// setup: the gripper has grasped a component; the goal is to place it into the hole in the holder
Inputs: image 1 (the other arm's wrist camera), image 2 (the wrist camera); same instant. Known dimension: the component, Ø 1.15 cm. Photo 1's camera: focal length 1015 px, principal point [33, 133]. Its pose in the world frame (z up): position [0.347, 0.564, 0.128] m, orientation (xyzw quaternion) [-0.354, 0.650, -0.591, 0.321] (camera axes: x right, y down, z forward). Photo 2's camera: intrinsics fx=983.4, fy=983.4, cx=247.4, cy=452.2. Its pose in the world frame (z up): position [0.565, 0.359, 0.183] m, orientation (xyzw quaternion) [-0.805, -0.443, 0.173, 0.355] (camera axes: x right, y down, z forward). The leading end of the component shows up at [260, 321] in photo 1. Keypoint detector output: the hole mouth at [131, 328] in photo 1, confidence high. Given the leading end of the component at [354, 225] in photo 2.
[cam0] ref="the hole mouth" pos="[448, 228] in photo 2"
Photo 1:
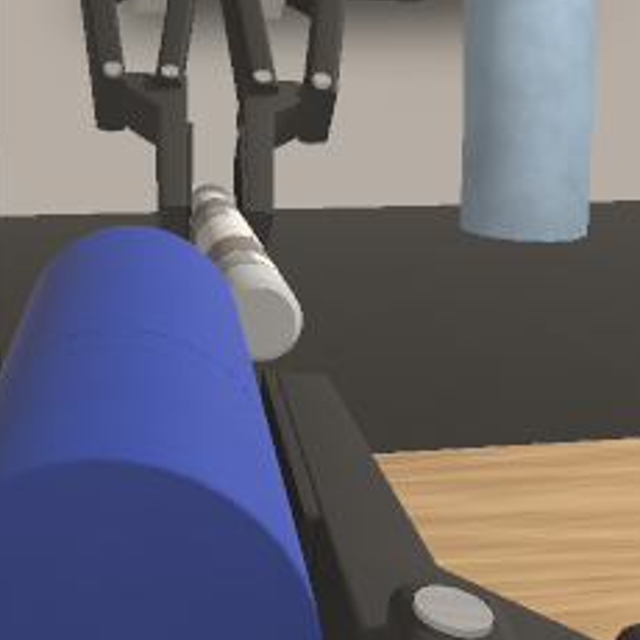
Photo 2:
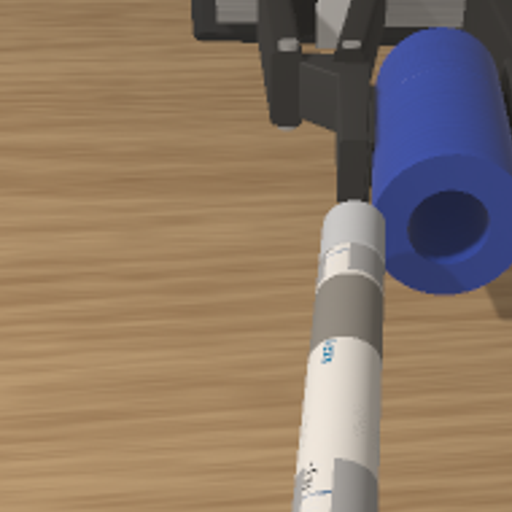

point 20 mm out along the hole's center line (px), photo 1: [134, 286]
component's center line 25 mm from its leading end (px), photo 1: [243, 284]
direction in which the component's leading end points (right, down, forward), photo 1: [-0.12, 0.06, -0.99]
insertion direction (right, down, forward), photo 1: [-0.12, 0.14, -0.98]
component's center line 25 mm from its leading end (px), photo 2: [348, 308]
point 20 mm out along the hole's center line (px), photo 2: [453, 284]
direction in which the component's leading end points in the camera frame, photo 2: [0.11, -0.71, 0.69]
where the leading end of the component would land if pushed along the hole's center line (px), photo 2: [354, 217]
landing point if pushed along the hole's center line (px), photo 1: [262, 329]
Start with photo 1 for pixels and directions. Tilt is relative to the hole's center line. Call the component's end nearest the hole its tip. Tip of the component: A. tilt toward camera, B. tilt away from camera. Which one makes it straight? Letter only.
B
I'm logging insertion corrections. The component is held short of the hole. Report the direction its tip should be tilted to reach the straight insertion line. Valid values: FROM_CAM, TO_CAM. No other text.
FROM_CAM
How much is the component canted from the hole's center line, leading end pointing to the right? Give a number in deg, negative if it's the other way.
0.7
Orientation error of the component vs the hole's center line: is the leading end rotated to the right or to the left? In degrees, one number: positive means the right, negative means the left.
0.7
